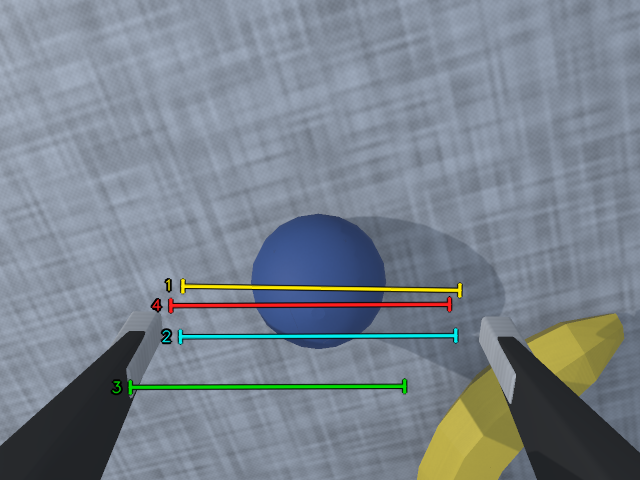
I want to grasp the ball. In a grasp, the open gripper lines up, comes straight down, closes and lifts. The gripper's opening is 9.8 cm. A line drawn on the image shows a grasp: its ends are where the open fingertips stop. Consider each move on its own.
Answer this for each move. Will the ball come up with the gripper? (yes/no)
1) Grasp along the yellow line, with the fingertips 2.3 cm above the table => yes
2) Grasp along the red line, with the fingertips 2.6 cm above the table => yes
